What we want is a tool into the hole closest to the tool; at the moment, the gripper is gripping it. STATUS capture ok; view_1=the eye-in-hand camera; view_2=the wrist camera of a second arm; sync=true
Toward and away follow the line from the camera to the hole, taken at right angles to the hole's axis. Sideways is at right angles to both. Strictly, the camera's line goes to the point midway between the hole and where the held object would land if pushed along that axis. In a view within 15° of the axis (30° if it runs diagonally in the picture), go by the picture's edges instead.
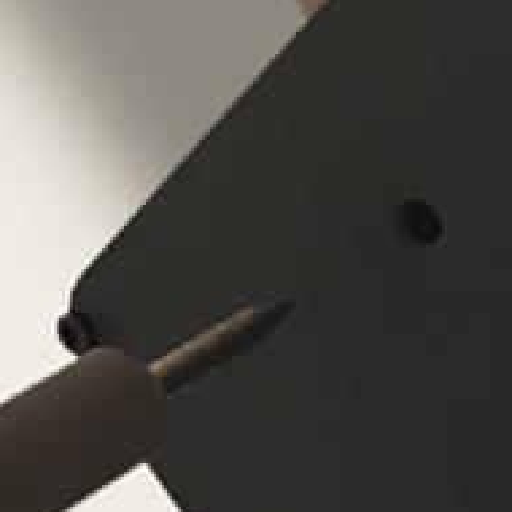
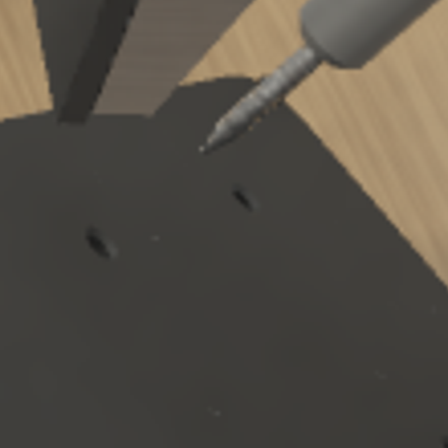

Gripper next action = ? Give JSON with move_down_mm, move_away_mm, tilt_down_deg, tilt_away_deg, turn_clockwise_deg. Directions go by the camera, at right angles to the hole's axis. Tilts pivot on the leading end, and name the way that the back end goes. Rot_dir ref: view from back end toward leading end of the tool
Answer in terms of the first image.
{"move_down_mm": 0.0, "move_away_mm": 0.1, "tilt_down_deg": 0, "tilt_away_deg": 0, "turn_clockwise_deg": 0}

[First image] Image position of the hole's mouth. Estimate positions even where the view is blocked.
(418, 226)

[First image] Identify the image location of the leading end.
(292, 302)

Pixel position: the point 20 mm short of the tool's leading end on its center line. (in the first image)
(161, 380)

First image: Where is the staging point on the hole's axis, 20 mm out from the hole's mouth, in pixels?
(301, 296)

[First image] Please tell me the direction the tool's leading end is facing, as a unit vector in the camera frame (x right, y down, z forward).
[0.73, -0.44, 0.52]

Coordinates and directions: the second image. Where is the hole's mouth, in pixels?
(101, 243)

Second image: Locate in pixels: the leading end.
(201, 154)

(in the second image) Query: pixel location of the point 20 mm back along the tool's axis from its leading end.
(302, 63)

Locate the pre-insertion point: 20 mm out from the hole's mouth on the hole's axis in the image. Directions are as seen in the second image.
(193, 160)

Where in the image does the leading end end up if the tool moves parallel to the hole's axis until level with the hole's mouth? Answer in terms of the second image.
(101, 243)

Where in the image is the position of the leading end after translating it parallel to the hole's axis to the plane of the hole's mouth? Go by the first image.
(419, 226)
